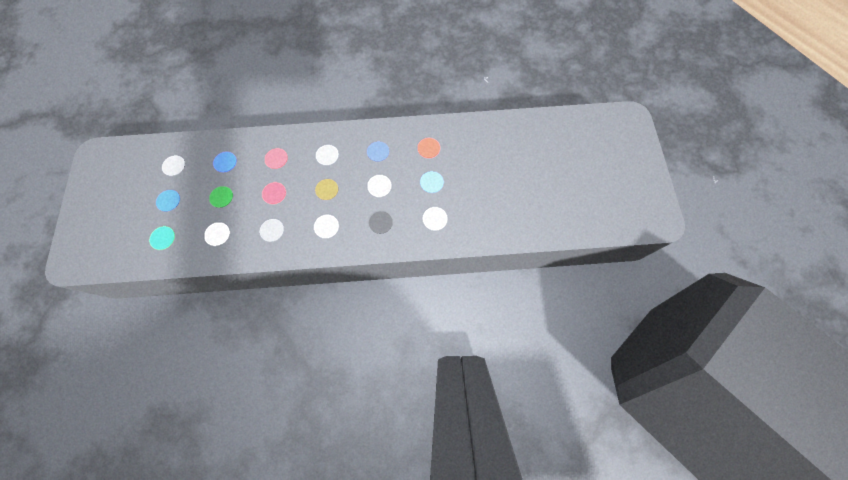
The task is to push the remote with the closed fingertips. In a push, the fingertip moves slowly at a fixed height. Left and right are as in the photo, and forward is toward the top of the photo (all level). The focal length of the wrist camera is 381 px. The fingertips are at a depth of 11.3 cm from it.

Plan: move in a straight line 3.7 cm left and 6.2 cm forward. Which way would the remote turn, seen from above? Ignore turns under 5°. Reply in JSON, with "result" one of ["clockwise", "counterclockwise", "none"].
{"result": "none"}

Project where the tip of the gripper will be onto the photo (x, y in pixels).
(348, 177)

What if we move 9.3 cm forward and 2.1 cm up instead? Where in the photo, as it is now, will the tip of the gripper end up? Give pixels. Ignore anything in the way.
(456, 59)
